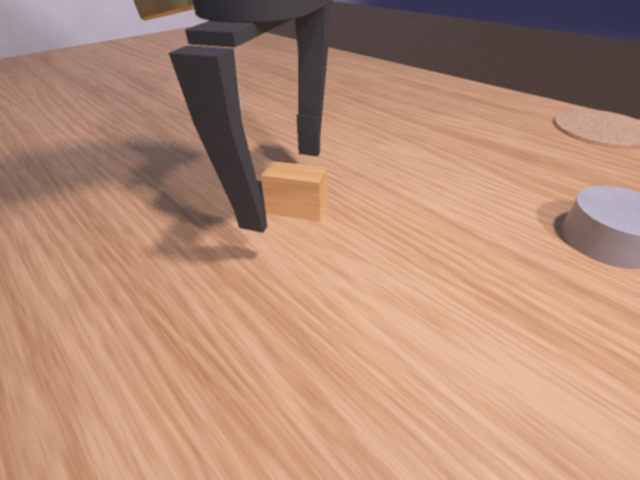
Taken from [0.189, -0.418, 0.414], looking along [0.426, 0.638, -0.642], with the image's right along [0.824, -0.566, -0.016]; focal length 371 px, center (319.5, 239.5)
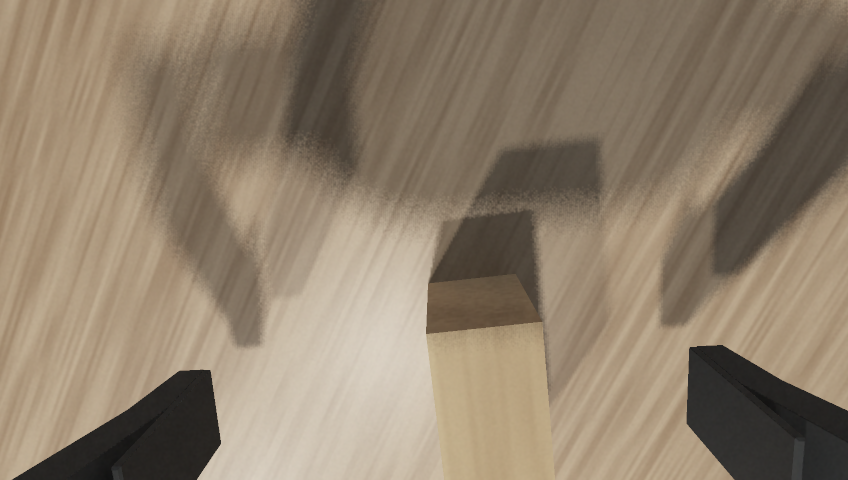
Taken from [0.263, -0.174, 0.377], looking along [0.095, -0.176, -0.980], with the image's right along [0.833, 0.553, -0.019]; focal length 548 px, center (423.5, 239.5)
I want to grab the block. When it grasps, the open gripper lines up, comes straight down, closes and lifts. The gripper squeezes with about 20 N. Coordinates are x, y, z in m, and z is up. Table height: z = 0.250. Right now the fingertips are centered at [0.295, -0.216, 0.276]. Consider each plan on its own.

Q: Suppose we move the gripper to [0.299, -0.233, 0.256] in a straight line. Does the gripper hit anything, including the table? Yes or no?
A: No

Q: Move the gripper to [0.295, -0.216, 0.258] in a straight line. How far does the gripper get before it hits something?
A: All the way

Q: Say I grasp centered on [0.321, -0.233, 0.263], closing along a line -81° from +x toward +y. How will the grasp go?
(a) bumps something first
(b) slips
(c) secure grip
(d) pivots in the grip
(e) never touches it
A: b

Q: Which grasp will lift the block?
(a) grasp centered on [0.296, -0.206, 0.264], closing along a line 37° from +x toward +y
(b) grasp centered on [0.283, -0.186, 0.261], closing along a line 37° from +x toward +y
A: (a)

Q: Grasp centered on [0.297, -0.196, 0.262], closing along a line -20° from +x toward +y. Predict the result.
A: A finger catches its edge, and pushes it aside.

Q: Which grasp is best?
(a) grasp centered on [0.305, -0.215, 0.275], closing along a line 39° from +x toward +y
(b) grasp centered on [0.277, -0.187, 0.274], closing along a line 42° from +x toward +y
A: (a)
